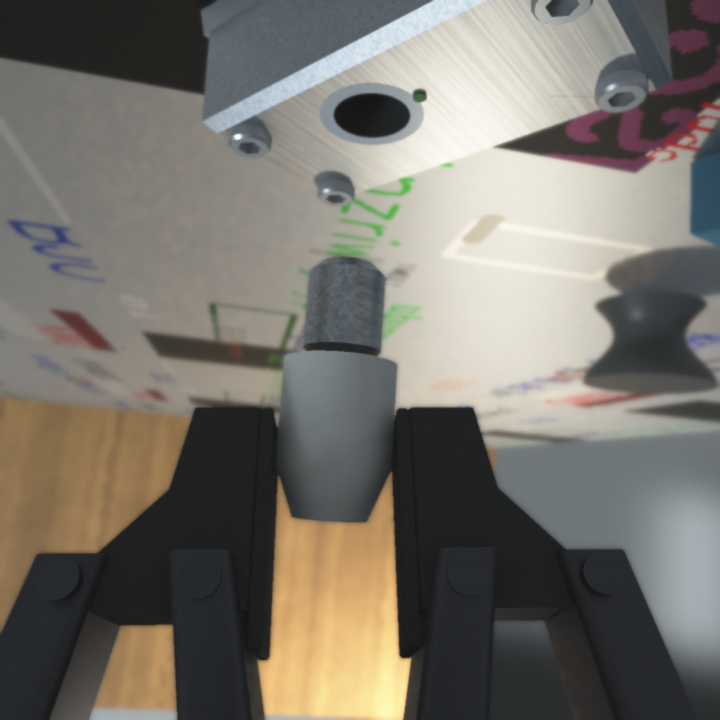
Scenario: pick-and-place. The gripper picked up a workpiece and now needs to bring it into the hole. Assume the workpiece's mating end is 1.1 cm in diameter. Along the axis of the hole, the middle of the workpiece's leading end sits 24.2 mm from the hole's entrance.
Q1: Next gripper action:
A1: Swing the workpiece's tail end 2 degrees right and 3 degrees towards the camera, pivoting on its tip. Move the workpiece 2.9 mm right. Then push it straight in.
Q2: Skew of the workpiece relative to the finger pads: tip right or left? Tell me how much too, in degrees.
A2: Right, 4 degrees
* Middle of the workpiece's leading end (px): (348, 265)
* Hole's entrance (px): (371, 116)
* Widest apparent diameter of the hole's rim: 77 px
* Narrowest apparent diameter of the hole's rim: 45 px
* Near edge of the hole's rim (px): (373, 92)
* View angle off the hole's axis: 57 degrees
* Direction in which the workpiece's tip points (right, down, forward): [0.07, -0.98, 0.17]
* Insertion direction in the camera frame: [0.03, -0.97, 0.23]
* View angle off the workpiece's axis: 72 degrees
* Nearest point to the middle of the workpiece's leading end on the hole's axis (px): (368, 266)
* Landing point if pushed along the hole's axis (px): (352, 114)
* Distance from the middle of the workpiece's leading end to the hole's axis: 2.9 mm
